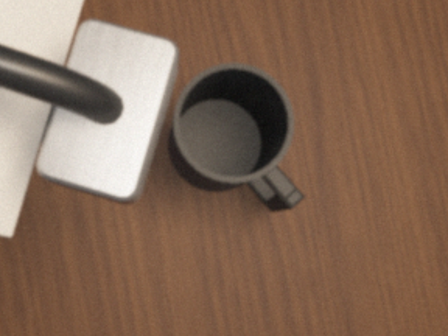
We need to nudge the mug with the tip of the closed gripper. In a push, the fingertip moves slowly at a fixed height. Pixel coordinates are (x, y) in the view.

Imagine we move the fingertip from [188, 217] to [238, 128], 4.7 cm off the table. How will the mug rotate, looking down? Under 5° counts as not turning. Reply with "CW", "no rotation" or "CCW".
no rotation
